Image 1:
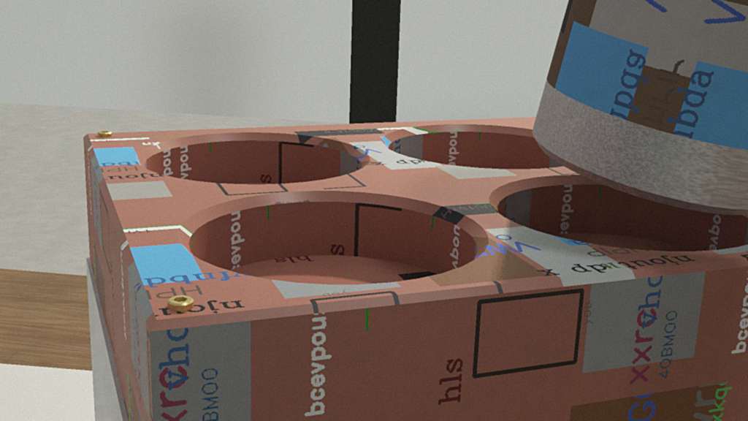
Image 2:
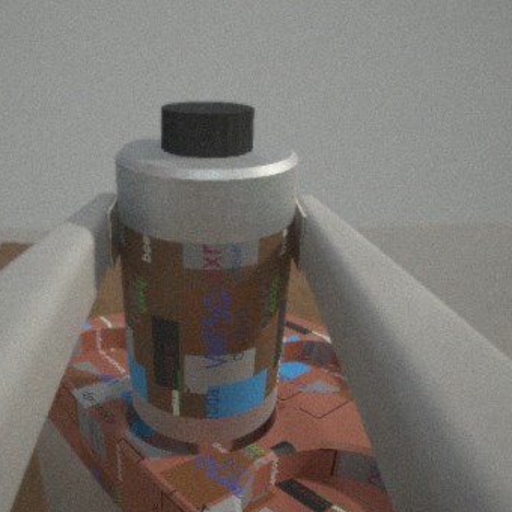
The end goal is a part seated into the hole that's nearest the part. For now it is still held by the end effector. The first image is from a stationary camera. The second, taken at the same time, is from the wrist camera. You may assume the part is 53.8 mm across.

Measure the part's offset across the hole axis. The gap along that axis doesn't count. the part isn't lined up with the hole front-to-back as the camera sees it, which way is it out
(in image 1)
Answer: back, away from the camera
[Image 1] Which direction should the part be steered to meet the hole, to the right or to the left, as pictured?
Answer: It should be steered to the left.
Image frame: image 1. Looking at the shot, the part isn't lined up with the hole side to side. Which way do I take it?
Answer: Left
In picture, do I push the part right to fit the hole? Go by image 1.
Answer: No
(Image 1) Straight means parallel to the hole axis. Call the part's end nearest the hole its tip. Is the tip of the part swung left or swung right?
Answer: It's swung left.
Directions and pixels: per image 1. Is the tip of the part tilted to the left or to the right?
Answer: The tip is tilted to the left.
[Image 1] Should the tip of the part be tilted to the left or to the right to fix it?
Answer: The tip should be tilted to the right.
